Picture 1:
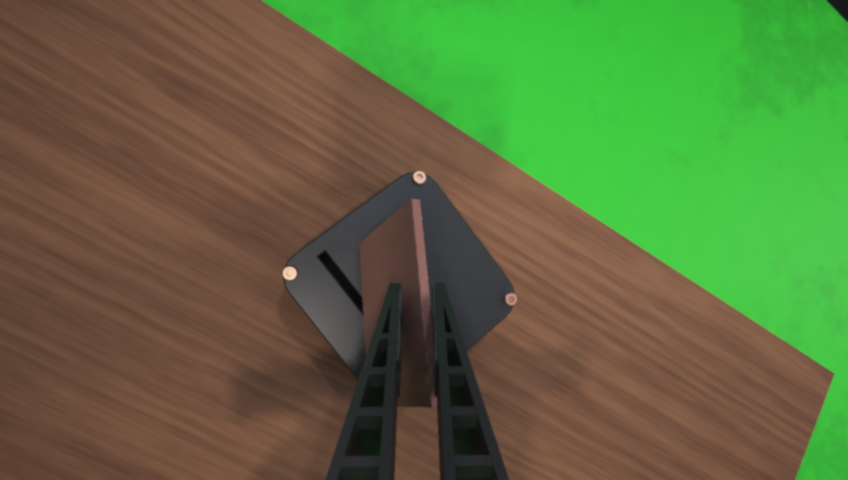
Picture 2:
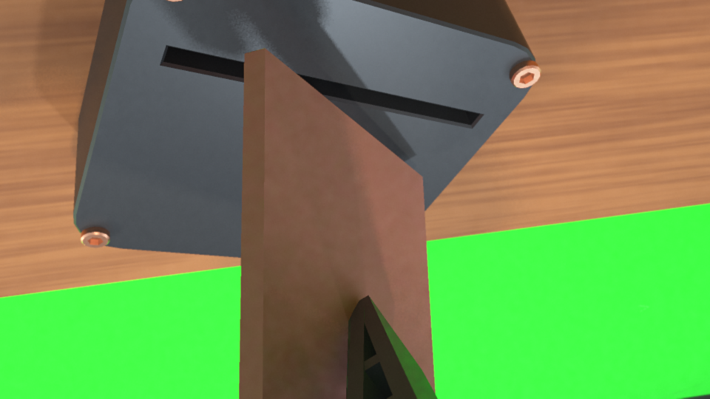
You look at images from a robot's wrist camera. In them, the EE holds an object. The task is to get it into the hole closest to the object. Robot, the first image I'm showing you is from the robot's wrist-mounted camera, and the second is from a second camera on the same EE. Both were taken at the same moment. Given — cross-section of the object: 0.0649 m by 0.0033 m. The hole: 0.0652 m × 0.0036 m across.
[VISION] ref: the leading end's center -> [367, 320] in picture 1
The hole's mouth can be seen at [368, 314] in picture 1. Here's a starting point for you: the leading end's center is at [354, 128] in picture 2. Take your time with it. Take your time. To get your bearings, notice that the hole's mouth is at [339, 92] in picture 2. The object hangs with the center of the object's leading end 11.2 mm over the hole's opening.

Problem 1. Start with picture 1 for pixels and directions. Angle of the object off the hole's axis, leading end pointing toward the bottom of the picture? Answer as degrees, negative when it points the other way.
13.6
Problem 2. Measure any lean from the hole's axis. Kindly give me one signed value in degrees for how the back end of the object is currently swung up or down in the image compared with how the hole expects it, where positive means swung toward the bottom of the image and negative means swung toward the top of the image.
-13.6°
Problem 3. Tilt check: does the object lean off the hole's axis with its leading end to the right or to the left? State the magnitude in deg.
16.6° left
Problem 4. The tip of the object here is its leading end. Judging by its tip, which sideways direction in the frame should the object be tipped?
Right
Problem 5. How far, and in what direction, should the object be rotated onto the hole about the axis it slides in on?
37.1 degrees counterclockwise
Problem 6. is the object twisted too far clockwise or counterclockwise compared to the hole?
clockwise
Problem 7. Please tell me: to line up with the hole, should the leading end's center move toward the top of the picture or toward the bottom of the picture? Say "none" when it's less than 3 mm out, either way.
none
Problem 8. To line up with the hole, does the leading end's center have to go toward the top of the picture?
yes
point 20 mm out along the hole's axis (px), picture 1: [373, 318]
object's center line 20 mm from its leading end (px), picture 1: [387, 311]
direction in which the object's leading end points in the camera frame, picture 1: [-0.47, 0.29, 0.83]
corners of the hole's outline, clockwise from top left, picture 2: [168, 47], [481, 115], [471, 127], [163, 63]
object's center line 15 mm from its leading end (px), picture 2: [356, 210]
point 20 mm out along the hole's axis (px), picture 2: [360, 174]
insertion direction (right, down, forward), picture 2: [-0.19, -0.80, 0.57]
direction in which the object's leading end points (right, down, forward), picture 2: [-0.03, -0.96, 0.27]
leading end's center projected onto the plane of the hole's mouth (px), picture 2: [342, 84]
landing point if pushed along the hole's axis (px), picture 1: [365, 317]
